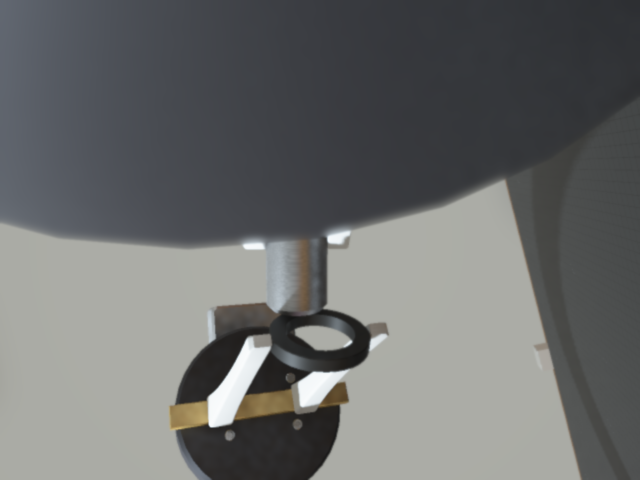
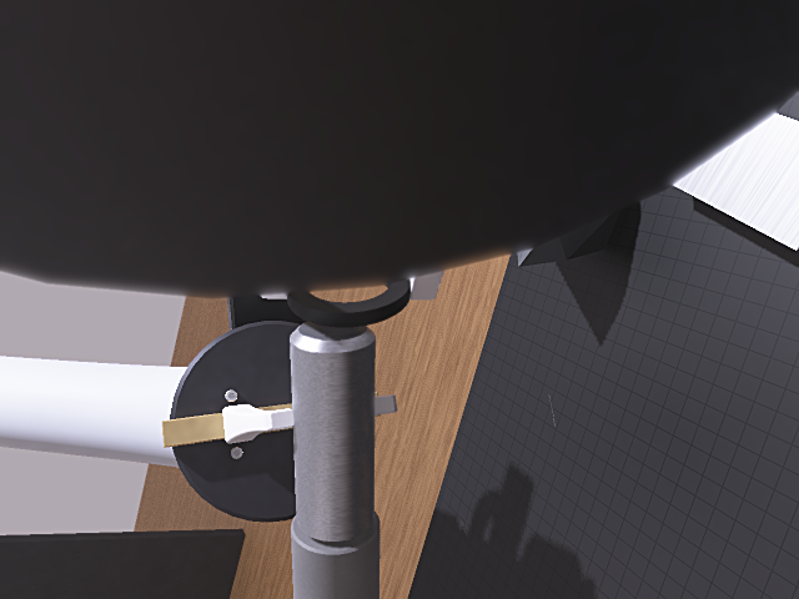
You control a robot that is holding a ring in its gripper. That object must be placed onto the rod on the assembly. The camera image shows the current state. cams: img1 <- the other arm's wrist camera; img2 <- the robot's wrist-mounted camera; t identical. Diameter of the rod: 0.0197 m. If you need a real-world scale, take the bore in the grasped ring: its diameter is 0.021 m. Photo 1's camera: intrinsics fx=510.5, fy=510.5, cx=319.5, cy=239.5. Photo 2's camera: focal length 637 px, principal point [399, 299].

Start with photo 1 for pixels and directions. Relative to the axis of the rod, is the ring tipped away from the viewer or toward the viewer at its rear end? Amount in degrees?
10 deg away
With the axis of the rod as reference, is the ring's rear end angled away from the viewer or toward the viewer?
away
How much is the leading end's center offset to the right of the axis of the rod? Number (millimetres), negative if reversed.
7
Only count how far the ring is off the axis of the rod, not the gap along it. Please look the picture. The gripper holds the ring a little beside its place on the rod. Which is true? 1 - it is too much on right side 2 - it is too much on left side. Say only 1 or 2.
1
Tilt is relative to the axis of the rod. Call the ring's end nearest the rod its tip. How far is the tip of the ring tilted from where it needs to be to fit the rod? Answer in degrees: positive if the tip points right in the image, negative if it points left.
+5°
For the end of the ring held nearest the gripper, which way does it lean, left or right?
left
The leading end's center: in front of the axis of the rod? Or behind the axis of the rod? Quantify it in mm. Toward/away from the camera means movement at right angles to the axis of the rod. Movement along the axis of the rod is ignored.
13 mm in front
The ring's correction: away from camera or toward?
Away from the camera.
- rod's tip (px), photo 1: [297, 308]
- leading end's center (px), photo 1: [320, 331]
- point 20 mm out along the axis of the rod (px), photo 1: [297, 366]
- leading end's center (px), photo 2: [349, 296]
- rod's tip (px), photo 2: [332, 328]
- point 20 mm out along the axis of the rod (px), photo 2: [331, 243]
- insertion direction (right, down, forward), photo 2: [-0.02, 0.95, 0.31]
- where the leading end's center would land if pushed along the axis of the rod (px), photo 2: [349, 307]
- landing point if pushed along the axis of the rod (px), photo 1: [320, 321]
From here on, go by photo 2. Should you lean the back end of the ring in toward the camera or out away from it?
away
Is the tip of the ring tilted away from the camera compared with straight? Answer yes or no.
yes
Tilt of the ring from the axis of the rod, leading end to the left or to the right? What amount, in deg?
2 deg right
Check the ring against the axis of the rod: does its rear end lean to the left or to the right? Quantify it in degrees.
2 deg left
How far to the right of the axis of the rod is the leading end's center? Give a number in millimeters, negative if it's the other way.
4
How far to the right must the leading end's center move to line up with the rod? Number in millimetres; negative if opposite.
-4
